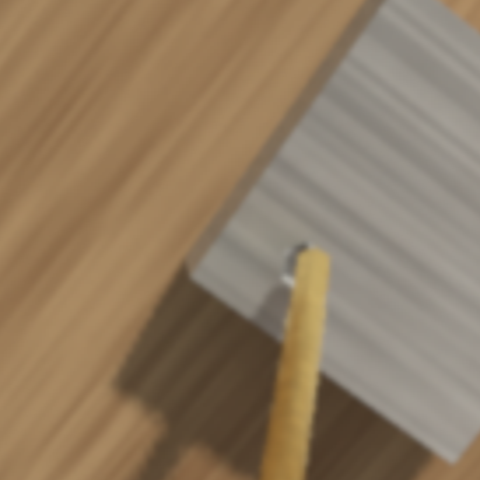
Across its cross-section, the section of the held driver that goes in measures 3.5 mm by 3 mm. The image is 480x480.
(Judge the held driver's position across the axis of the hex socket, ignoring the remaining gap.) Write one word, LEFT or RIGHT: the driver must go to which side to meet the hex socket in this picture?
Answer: LEFT

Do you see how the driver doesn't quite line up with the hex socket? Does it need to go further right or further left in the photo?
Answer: It needs to go further left.

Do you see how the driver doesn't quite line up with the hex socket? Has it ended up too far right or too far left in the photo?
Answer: It's ended up too far right.

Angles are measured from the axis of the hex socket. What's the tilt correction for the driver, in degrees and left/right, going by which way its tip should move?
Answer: 10° left

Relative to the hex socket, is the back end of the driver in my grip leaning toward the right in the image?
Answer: No

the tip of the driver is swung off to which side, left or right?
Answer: right

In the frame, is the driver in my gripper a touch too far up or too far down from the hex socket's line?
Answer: up

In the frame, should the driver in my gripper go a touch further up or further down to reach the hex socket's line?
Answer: down

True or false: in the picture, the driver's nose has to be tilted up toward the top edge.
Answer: False
